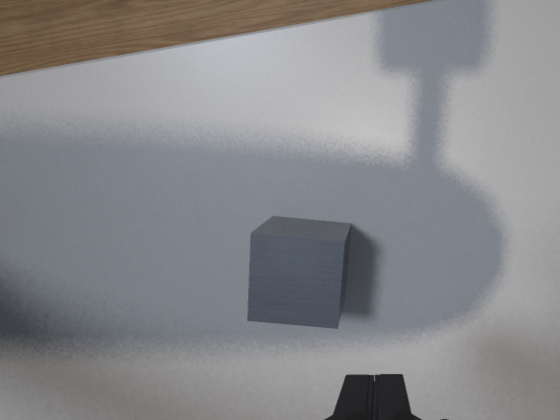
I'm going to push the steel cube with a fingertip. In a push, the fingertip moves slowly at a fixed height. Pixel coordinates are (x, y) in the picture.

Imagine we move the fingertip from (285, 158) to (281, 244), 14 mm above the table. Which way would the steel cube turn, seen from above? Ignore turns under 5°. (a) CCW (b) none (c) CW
a
